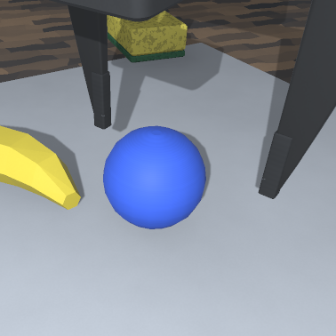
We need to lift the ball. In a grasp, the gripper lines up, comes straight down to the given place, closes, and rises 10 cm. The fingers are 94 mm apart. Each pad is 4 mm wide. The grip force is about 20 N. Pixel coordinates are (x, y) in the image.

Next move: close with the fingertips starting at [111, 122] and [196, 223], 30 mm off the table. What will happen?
It's held firmly, and lifts cleanly.
